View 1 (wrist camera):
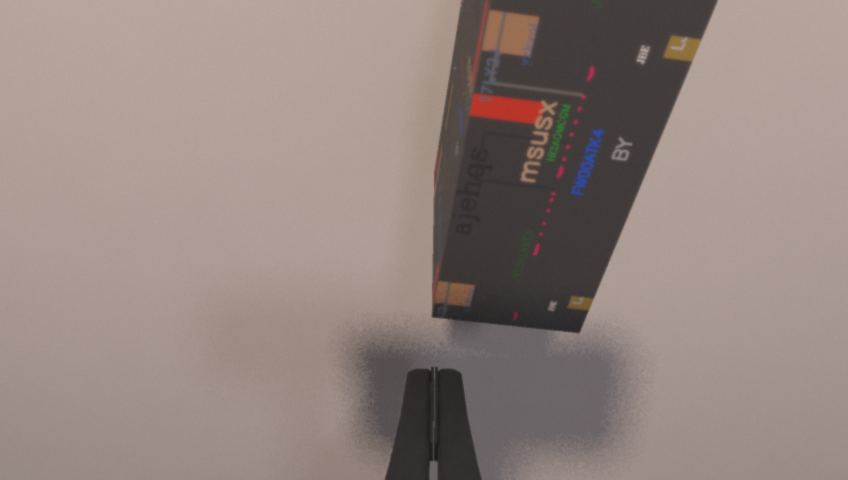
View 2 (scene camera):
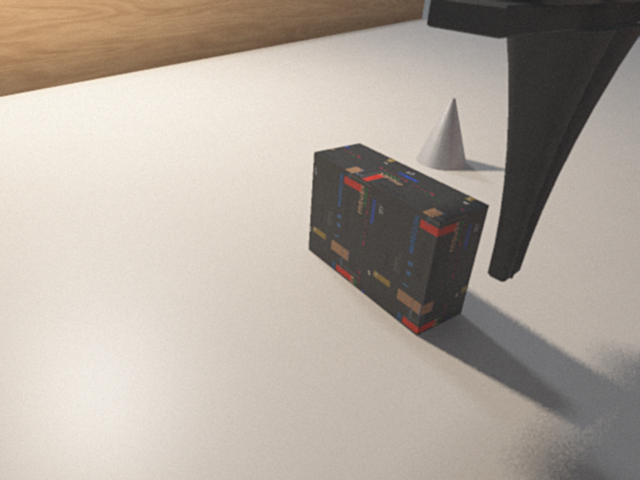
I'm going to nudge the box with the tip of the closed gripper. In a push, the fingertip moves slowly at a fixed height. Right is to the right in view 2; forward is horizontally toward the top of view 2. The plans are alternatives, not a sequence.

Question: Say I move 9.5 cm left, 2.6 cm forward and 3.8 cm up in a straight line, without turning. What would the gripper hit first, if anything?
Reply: Nothing

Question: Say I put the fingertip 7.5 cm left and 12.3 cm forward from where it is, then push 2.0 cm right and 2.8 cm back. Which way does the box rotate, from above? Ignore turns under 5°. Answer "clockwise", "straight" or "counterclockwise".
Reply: straight

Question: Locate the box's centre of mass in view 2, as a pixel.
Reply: (385, 230)

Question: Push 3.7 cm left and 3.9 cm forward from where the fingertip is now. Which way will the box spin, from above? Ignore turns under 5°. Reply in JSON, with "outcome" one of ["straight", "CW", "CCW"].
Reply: {"outcome": "CW"}

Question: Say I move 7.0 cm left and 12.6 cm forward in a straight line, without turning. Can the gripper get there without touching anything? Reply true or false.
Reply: false

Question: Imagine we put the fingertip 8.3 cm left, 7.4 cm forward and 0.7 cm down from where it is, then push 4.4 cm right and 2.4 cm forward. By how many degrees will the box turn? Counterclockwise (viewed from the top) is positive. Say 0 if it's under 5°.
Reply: -38
